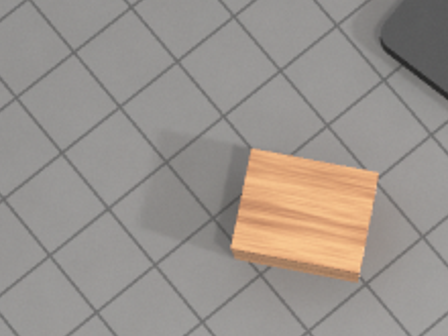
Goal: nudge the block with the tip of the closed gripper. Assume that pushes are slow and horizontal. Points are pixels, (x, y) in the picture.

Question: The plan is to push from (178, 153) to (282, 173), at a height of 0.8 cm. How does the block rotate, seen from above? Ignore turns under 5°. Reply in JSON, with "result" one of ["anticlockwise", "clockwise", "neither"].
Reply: {"result": "clockwise"}

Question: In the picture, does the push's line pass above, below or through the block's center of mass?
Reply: Above it

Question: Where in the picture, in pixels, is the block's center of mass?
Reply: (305, 216)
